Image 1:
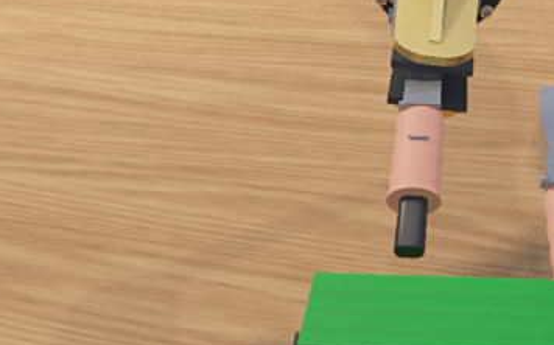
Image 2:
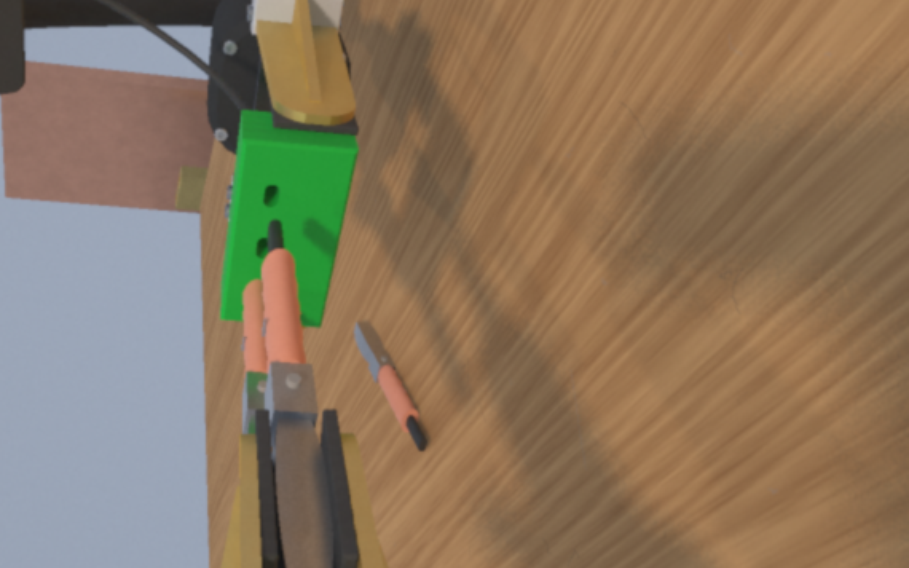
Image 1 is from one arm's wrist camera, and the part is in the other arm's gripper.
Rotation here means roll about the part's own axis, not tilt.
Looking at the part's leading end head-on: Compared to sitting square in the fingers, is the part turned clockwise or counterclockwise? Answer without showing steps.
Counterclockwise
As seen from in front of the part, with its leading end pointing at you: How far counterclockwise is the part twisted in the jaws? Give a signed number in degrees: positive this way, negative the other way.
+6.3
